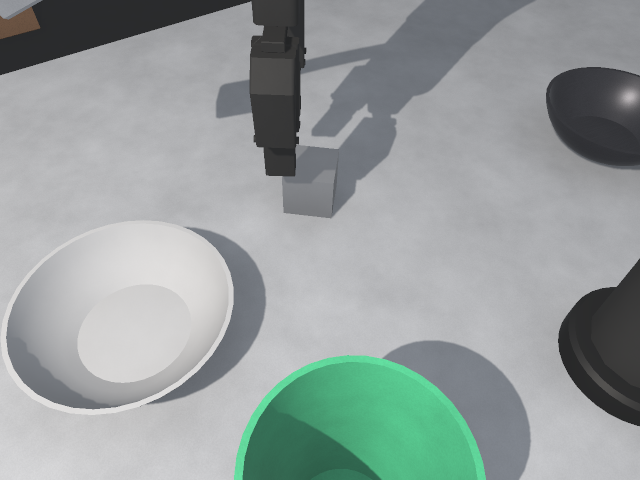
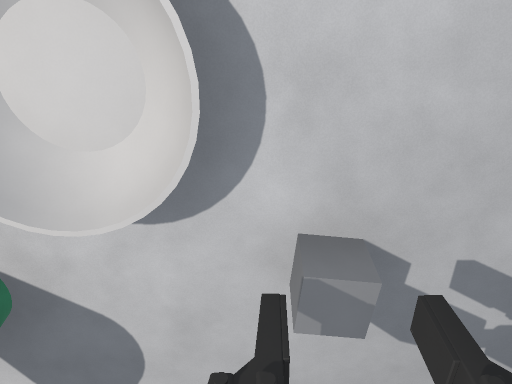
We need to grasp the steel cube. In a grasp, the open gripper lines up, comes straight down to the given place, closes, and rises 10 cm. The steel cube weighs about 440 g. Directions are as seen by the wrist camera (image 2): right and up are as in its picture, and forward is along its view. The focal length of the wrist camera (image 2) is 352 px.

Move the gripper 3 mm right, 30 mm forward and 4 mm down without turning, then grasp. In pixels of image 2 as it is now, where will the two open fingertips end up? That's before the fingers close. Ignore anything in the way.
(285, 299) and (392, 300)

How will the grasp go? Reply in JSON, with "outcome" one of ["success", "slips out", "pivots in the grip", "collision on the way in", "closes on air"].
{"outcome": "success"}
